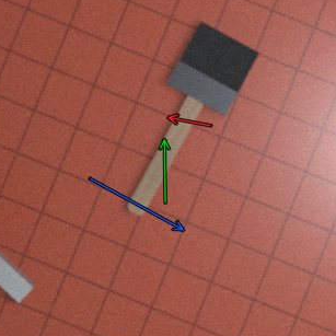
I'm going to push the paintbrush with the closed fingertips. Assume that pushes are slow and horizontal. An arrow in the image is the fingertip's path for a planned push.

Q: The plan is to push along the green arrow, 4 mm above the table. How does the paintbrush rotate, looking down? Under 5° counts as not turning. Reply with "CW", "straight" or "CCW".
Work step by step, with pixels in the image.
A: The push goes from (165, 202) to (164, 140).
In the image, it goes mostly up.
The center of mass is at (195, 99).
The push's line passes left of the center of mass.
Pushing up, left of the center of mass, turns it clockwise.
Answer: CW
